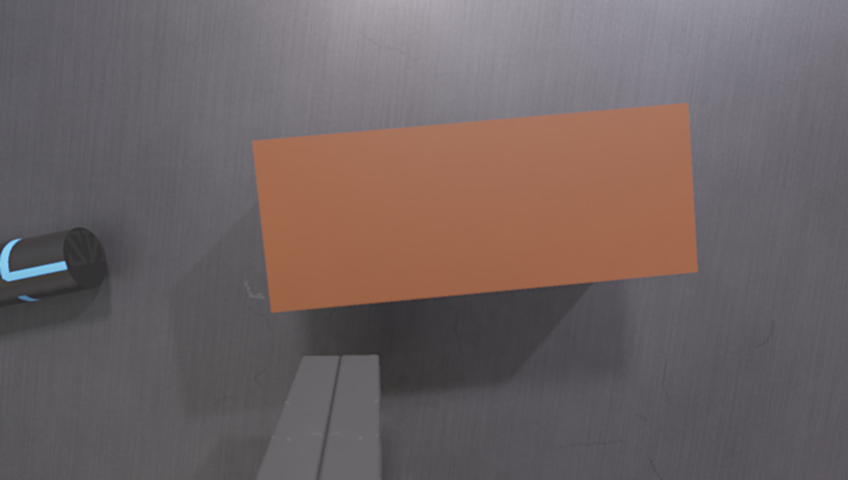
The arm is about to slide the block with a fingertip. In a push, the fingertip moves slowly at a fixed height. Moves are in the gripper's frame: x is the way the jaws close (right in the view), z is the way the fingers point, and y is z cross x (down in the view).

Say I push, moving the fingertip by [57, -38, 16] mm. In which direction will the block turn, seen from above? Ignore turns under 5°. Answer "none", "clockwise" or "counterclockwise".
counterclockwise
